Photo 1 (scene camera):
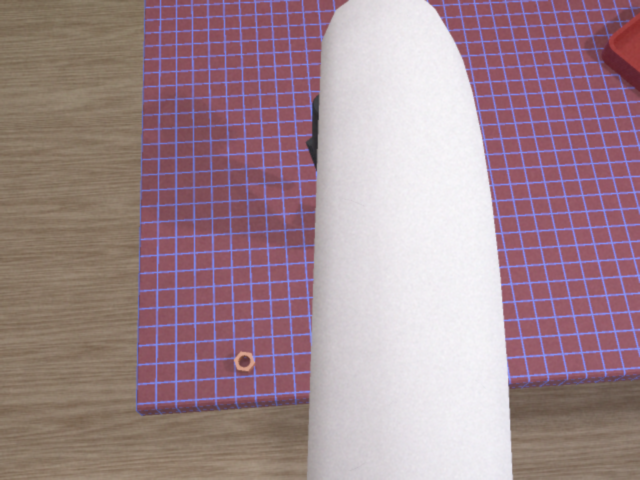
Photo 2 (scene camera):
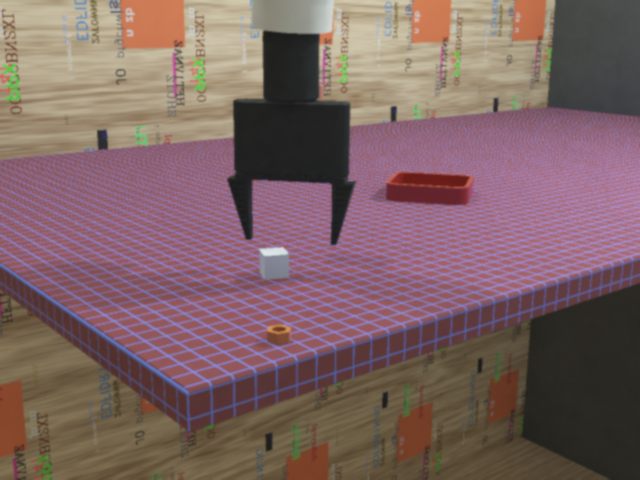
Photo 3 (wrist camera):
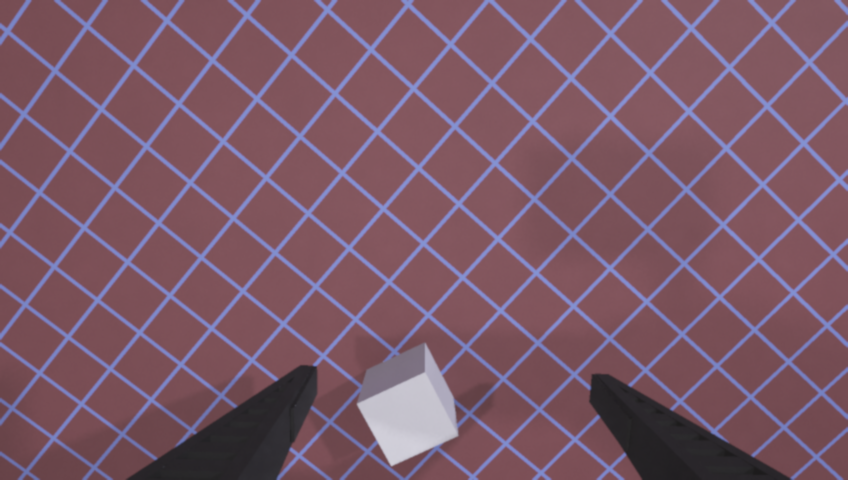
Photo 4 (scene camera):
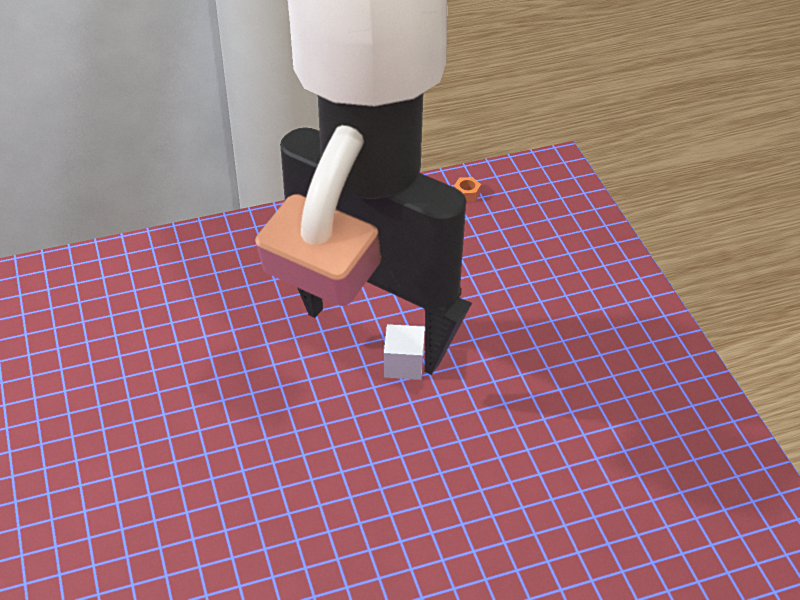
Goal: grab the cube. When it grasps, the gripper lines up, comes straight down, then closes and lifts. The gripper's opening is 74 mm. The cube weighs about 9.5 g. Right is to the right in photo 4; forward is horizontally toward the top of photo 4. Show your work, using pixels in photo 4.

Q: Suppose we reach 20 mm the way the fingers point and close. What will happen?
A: Open fingertips: (320, 336) and (426, 389)
Their height above the table: 8 mm
Way in: clear.
The fingers overlap it by 14 mm from their tips.
They only catch its edge, so the first finger pushes it aside.
Answer: A finger catches its edge, and pushes it aside.
